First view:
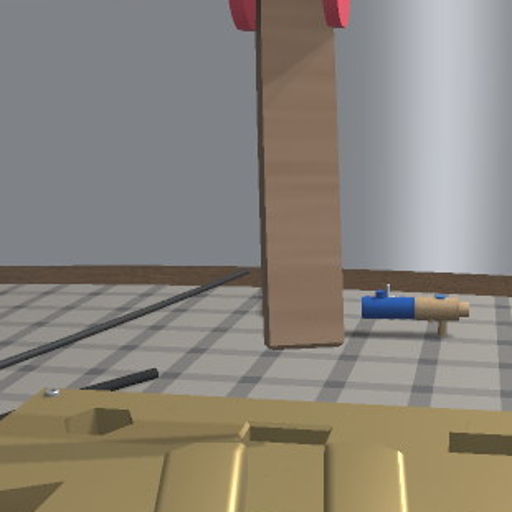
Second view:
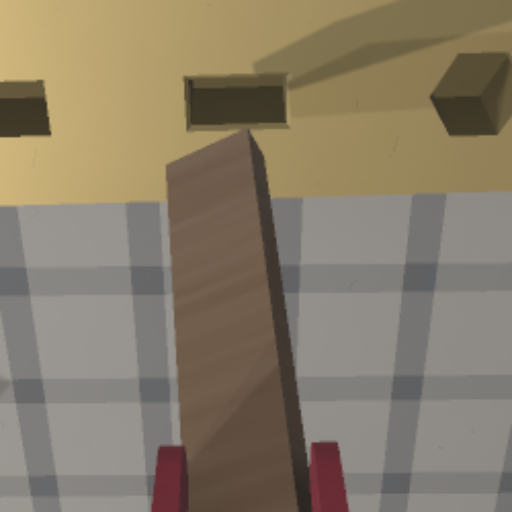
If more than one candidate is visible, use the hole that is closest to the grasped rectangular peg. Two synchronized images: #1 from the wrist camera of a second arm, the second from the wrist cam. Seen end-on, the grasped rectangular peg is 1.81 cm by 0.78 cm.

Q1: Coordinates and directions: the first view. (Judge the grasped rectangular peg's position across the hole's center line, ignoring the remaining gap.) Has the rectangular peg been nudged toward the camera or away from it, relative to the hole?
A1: Away from it
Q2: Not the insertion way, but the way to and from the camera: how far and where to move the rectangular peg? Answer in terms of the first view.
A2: 1.3 mm closer to the camera
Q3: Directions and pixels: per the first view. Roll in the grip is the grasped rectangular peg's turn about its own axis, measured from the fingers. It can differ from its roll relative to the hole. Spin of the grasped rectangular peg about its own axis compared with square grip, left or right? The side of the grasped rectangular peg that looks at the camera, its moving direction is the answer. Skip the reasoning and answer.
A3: Right
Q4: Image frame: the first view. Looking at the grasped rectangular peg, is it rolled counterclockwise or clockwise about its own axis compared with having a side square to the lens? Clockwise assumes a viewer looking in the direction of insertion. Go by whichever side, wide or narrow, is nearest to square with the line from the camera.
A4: Counterclockwise
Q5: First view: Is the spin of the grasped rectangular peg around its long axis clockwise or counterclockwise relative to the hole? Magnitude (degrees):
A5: Counterclockwise, 25°
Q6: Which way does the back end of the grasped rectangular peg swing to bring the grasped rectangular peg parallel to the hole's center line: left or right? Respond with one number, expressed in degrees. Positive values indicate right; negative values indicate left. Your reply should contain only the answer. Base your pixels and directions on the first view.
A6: 1
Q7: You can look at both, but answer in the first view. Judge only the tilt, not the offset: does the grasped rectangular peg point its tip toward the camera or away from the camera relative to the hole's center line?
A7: Toward
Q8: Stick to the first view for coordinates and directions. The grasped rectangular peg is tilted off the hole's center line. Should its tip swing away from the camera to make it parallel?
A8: Yes
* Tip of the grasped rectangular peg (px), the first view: x=304, y=347
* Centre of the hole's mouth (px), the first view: x=284, y=432
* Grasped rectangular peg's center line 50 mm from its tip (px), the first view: x=297, y=143
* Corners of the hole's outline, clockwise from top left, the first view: x=249, y=422, x=328, y=427, x=321, y=443, x=239, y=438
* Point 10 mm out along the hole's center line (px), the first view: x=283, y=395
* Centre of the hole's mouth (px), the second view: x=238, y=102
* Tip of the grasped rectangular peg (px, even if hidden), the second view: x=214, y=156
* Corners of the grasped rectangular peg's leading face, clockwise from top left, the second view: x=172, y=163, x=244, y=130, x=256, y=150, x=185, y=182
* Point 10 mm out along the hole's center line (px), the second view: x=238, y=121
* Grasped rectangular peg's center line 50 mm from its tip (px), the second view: x=232, y=339
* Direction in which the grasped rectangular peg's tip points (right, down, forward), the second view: [-0.07, -0.79, 0.61]
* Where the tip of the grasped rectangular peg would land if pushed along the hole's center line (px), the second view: x=215, y=114
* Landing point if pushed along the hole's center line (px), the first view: x=305, y=430
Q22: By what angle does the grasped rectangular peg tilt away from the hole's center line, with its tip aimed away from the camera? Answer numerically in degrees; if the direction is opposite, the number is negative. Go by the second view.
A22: -13
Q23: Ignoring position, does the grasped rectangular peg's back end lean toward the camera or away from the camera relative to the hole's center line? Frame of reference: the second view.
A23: Away
